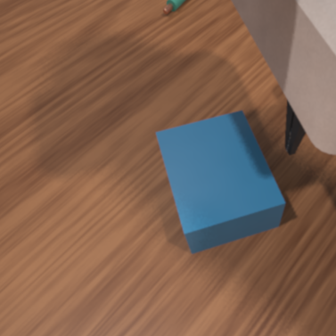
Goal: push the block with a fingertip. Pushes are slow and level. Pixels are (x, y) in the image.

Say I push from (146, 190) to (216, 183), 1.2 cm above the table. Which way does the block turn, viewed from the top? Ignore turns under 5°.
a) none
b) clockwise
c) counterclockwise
a
